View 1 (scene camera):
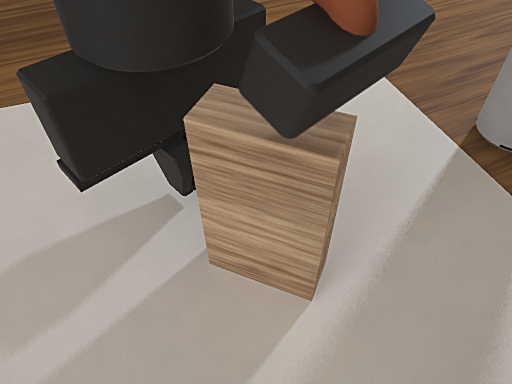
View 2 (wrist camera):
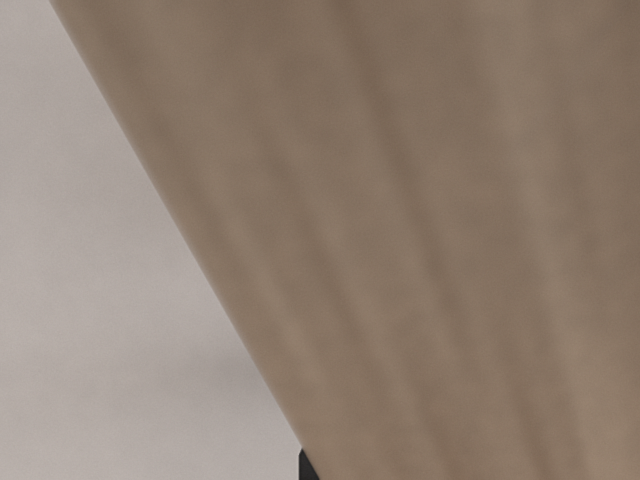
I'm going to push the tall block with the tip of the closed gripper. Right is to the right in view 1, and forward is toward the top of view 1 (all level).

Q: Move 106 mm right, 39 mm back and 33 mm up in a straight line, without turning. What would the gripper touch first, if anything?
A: The tall block
